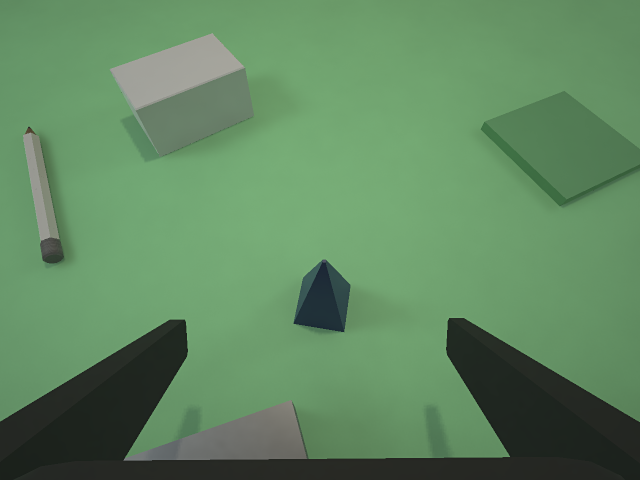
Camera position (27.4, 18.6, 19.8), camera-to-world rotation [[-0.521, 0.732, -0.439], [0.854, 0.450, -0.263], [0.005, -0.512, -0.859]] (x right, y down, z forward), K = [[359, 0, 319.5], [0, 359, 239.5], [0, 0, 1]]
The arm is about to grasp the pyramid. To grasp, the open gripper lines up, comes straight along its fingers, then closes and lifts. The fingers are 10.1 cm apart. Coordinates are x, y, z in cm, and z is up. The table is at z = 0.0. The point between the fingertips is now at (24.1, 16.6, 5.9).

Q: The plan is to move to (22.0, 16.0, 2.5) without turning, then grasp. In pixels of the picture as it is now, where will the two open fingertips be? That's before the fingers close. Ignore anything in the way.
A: (227, 313) and (429, 312)

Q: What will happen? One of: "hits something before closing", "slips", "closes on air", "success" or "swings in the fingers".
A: closes on air

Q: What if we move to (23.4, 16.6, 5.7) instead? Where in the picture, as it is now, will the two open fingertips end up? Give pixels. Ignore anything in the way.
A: (200, 324) and (451, 322)

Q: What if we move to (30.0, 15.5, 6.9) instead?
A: (16, 477) and (353, 474)

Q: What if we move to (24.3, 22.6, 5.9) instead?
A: (316, 432) and (610, 430)

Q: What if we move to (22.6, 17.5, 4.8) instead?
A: (235, 324) and (472, 323)
